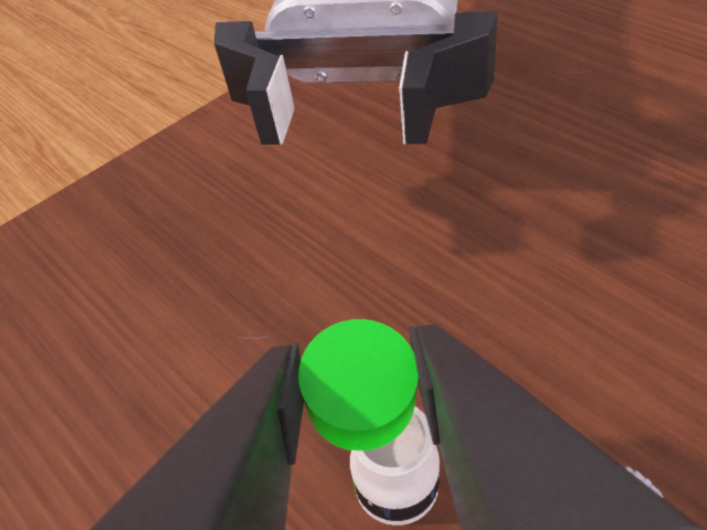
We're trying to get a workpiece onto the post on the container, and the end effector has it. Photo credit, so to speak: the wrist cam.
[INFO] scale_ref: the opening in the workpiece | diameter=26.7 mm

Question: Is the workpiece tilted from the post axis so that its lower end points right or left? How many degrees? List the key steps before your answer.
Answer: Lower end at (360, 396)
10 mm back along its center line: (359, 382)
If it were straight, that would be at (357, 378)
The difference has a component of 1.1 px right
At about 3.72 px/mm, that's 1.1 / 3.72 = 0.3 mm
Its top leans asin(0.3 / 10) = 2° that way, so its lower end points left
Answer: left, 2°

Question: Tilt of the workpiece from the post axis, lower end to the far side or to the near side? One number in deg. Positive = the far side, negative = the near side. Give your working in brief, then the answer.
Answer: If it were straight, the workpiece would be seen about 29° from end-on
It's seen about 22° from end-on
Its top leans 29 - 22 = 7° to the near side, so its lower end points to the far side
Answer: 7
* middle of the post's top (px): (392, 435)
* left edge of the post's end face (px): (353, 440)
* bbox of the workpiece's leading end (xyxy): [306, 346, 415, 451]
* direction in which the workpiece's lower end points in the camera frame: [0.05, 0.55, 0.84]
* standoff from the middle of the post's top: 26.5 mm
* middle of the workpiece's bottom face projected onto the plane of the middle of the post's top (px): (367, 438)
